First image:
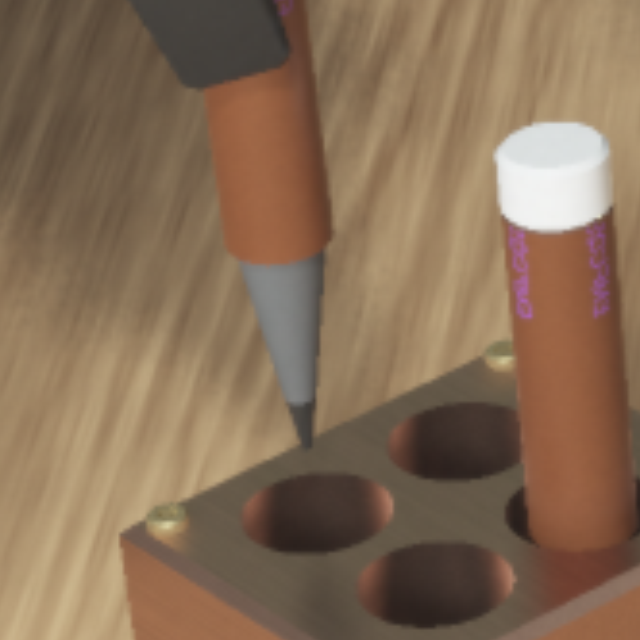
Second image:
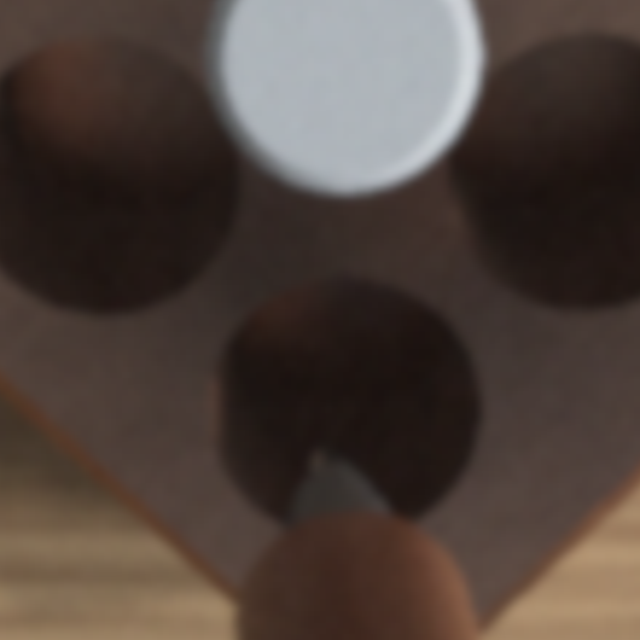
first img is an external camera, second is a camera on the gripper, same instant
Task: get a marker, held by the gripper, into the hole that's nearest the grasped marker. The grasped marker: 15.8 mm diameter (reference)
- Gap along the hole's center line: 10.7 mm

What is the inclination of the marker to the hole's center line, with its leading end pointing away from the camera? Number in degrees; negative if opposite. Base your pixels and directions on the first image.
3
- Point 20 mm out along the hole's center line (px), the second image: [345, 486]
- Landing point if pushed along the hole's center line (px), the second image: [327, 417]
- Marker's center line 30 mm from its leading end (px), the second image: [346, 588]
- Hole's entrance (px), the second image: [345, 411]
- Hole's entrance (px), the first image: [316, 512]
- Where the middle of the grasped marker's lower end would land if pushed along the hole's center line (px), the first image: [314, 507]
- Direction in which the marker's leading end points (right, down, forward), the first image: [0.15, 0.82, 0.55]
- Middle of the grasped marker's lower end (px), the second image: [327, 456]
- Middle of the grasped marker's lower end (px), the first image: [307, 446]
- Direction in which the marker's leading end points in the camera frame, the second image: [-0.05, -0.34, 0.94]

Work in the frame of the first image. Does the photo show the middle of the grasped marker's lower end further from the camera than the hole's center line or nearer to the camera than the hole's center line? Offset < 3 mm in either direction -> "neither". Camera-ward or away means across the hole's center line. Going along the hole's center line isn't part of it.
neither
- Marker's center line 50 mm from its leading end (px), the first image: [268, 155]
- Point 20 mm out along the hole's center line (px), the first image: [303, 397]

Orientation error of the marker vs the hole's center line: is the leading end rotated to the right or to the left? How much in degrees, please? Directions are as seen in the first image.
Right, 1°
